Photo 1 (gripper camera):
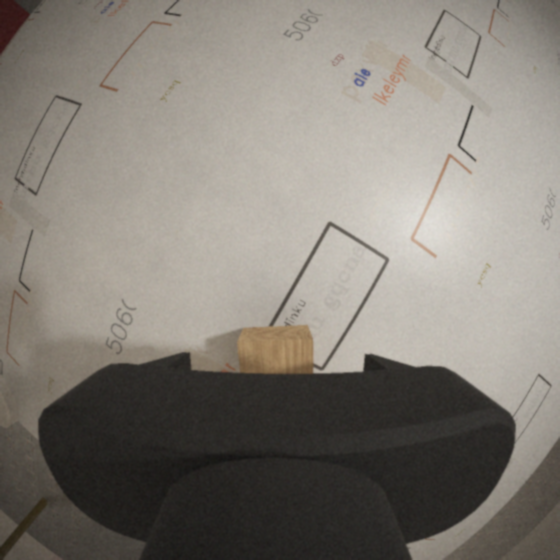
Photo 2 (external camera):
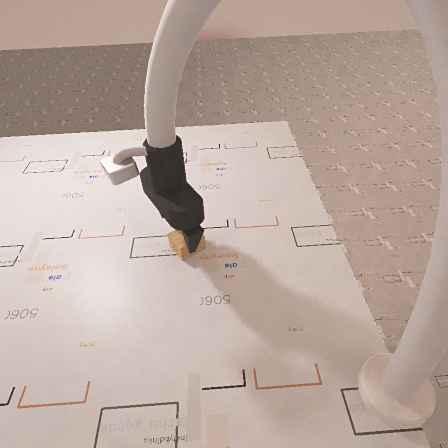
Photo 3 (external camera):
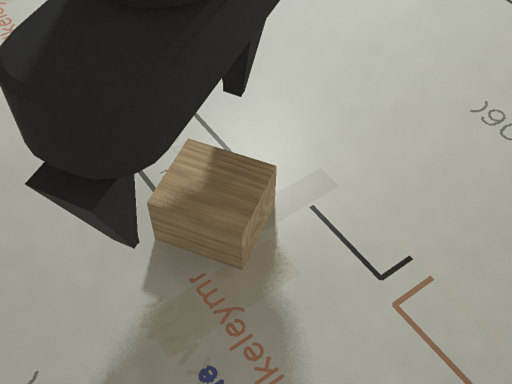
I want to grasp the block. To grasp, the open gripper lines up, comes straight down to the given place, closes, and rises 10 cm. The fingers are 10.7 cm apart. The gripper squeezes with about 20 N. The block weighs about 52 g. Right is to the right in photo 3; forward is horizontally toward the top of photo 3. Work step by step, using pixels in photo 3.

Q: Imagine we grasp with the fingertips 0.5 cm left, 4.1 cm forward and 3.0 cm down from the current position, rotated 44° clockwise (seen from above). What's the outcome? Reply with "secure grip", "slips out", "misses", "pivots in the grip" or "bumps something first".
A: Open fingertips: (97, 163) and (270, 117)
Their height above the table: 1.6 cm
Way in: clear.
Between the pads: nothing. They close 1.0 cm to the side of it.
Answer: misses
